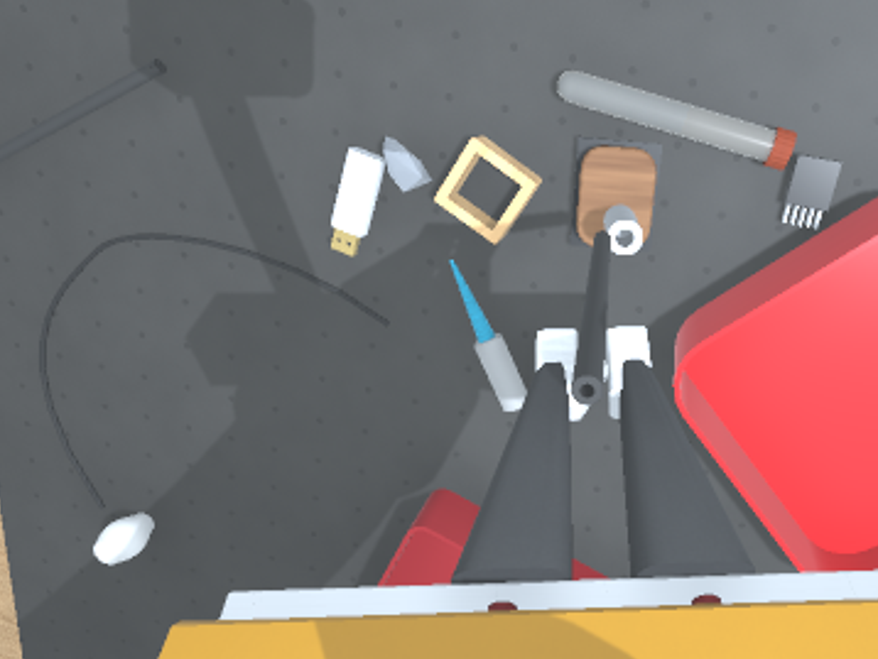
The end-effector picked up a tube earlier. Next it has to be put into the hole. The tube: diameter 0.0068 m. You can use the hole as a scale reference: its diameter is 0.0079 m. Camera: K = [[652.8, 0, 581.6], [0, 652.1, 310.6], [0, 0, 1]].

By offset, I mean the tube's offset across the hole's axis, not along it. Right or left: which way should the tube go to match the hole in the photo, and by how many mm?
Right, 9 mm
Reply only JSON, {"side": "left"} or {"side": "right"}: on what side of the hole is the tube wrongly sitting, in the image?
{"side": "left"}
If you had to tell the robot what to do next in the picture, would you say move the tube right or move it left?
I'd say move it right.
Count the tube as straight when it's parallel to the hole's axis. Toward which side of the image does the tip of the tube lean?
Right
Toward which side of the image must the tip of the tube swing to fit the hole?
Left
